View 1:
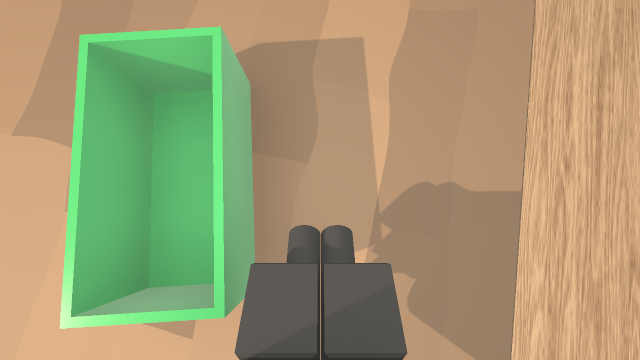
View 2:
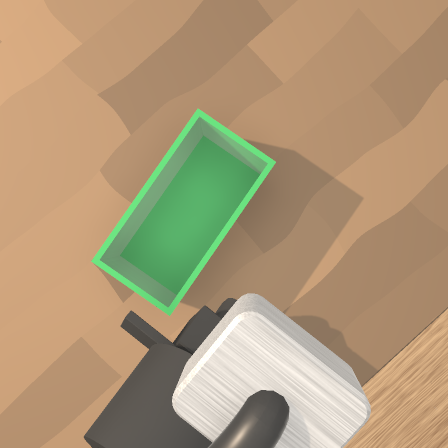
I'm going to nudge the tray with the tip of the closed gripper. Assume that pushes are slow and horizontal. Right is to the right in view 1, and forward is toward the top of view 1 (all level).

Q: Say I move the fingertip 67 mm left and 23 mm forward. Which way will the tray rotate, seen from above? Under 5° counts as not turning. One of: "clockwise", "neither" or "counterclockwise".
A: clockwise

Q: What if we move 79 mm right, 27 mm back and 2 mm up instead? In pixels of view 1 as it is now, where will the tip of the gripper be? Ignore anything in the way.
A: (505, 304)

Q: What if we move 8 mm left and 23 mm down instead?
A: (304, 237)
